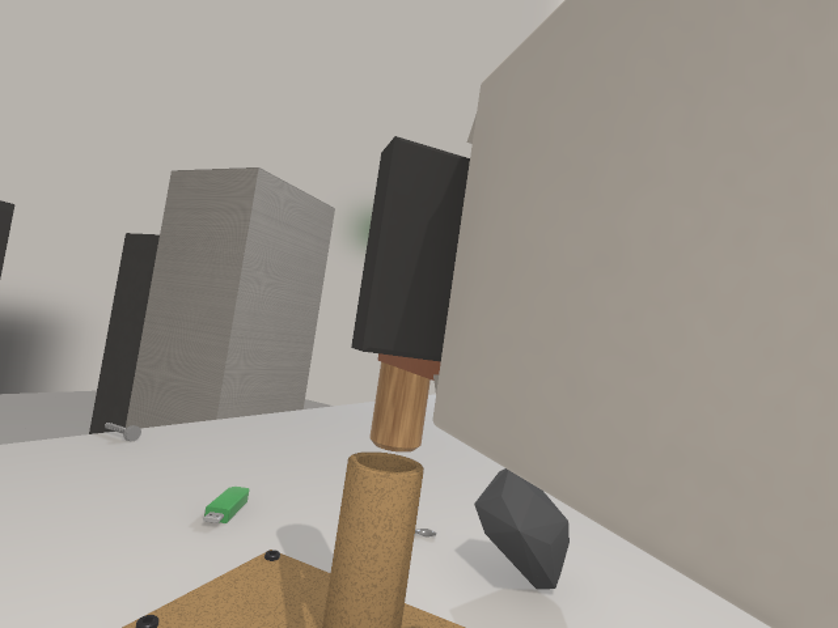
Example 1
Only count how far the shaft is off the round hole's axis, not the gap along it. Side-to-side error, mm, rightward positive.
2.1 mm
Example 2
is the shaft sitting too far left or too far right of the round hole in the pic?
too far right
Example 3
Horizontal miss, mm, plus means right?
2.1 mm
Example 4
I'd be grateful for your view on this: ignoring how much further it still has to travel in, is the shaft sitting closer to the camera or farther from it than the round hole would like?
closer
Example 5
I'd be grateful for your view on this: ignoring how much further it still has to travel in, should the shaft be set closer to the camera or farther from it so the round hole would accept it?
farther
